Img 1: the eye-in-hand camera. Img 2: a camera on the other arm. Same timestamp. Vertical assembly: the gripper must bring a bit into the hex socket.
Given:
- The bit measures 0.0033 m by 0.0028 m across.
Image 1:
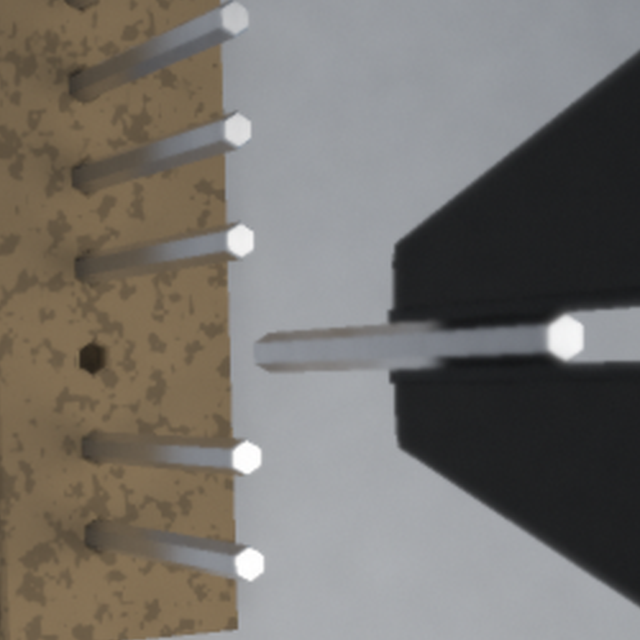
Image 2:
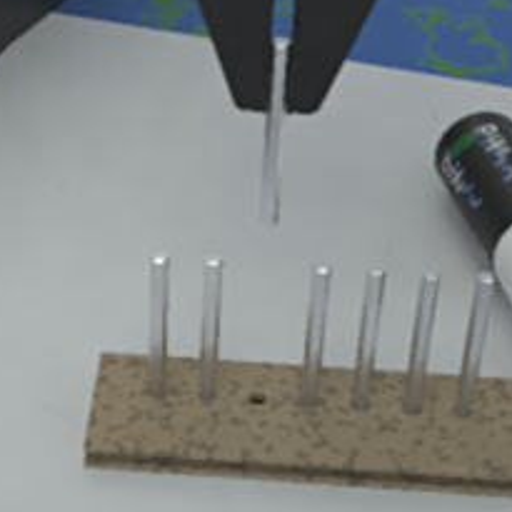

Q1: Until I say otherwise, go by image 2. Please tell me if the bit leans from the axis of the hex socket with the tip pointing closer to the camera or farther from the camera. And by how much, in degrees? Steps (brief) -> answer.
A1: If it were straight, the bit would be seen about 58° from end-on
It's seen about 58° from end-on
Its back end leans 58 - 58 = 0°
So: 0°
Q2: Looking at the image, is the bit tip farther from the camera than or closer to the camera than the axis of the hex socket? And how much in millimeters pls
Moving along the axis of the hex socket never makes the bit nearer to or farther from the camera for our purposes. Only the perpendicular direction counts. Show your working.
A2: Image 2: tip at (268, 222), hex socket at (257, 397)
Image 1: tip at (268, 352), hex socket at (94, 358)
Let g be the gap along the axis, d the offset away from image 2's camera, and s the offset to the right in image 2
s ≈ -0.4 mm
In image 2 it looks 30.0 mm out along the axis: 0.77 g + 0.63 d = 30.0
In image 1 it looks 14.0 mm out along the axis: 0.42 g - 0.91 d + 0.02 s = 14.0
Solving: g = 37.4 mm, d = 1.9 mm
So: 1.9 mm farther
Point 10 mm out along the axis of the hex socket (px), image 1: (137, 355)
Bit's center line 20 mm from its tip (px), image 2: (275, 119)
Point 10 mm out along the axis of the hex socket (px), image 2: (261, 355)
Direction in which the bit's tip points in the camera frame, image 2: [-0.01, 0.83, 0.56]
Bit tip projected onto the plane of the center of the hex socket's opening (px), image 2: (256, 391)
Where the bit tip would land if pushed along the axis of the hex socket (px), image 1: (77, 362)
